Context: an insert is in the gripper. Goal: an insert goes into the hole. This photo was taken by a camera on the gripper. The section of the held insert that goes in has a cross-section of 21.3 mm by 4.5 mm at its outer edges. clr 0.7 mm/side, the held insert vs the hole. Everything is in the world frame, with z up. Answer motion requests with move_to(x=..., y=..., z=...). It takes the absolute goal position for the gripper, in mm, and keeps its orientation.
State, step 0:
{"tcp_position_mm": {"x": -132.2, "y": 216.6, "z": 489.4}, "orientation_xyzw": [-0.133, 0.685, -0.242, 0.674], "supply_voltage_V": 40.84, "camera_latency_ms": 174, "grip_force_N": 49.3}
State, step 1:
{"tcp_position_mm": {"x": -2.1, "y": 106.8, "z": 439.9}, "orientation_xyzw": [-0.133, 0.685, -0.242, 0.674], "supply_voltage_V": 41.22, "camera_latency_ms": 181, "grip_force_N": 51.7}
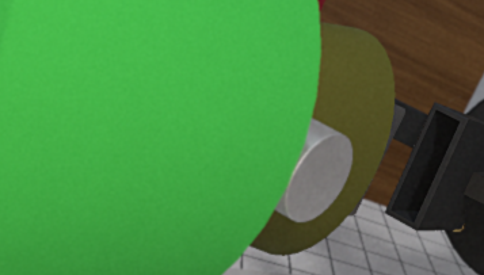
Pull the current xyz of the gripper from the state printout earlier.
{"x": -2.1, "y": 106.8, "z": 439.9}
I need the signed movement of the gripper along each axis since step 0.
{"x": 130.1, "y": -109.8, "z": -49.5}
